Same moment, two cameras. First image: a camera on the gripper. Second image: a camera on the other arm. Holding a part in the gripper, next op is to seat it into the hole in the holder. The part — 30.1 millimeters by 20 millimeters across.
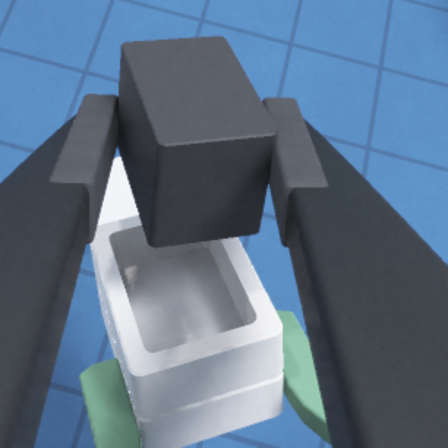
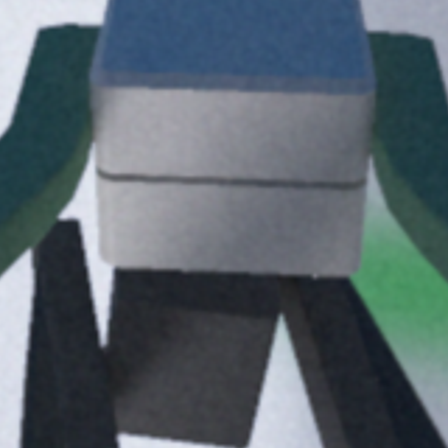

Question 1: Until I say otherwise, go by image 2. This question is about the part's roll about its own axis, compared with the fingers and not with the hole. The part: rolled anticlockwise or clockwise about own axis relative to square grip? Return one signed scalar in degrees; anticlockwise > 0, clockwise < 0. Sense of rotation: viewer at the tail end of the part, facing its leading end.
16
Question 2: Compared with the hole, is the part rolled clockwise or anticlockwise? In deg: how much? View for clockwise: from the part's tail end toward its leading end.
clockwise, 2 deg
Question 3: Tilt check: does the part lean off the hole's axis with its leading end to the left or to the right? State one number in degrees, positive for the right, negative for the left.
8
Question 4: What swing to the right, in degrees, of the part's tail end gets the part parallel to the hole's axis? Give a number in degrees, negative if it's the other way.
8
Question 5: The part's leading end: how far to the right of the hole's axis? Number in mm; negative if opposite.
-3.8
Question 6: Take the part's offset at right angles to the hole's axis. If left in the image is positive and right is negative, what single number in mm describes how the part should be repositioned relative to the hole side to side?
-3.8 mm
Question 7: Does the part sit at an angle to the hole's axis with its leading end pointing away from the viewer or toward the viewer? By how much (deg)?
away, 3 deg
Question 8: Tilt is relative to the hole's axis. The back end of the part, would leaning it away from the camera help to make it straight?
Yes
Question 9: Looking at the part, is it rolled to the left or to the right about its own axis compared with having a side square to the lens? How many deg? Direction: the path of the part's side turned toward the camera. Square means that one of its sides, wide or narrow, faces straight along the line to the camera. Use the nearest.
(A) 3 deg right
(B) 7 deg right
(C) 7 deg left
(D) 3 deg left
B
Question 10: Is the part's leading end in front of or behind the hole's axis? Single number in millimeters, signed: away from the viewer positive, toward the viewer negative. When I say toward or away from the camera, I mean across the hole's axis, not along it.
6.2
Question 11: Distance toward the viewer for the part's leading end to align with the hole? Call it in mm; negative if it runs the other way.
6.2
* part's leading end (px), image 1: [183, 183]
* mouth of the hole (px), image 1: [178, 275]
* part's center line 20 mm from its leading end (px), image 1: [194, 94]
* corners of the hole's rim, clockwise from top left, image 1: [107, 234], [205, 208], [260, 321], [146, 355]
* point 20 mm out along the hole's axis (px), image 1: [170, 194]
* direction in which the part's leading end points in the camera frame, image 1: [-0.10, 0.84, 0.54]
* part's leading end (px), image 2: [199, 225]
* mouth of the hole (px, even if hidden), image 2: [230, 157]
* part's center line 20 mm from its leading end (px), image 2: [177, 339]
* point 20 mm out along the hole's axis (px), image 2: [228, 283]
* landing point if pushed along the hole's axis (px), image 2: [199, 124]
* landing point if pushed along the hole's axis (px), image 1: [189, 247]
